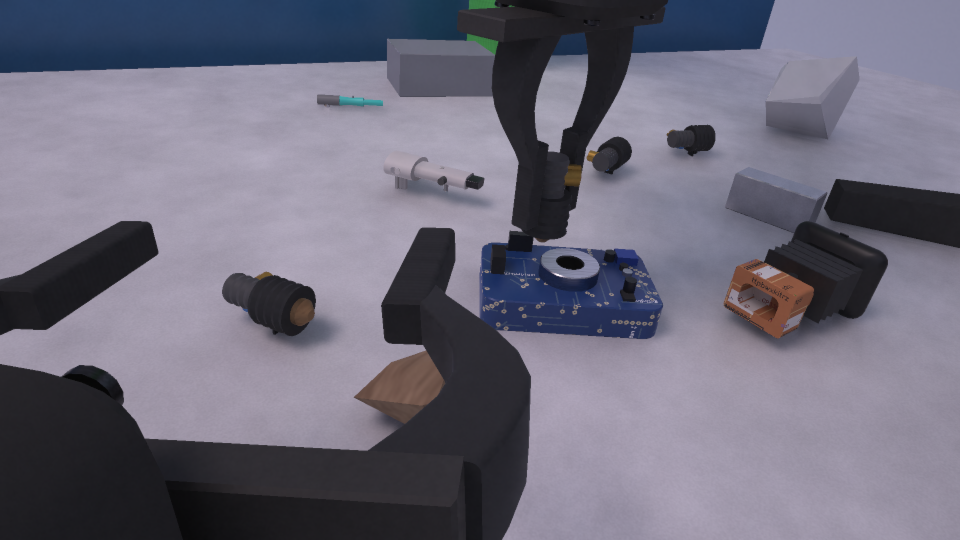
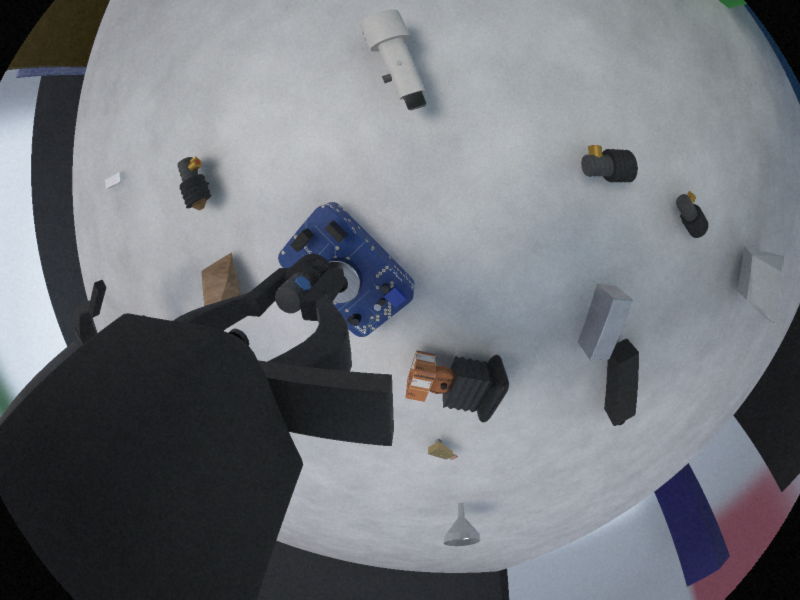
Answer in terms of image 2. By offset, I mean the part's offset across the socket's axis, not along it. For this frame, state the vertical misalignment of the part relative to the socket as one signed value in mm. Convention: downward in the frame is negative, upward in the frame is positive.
+11.3 mm
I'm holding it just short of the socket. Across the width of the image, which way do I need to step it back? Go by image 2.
To the right.
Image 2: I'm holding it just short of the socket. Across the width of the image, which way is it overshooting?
To the left.
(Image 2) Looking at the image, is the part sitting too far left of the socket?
Yes
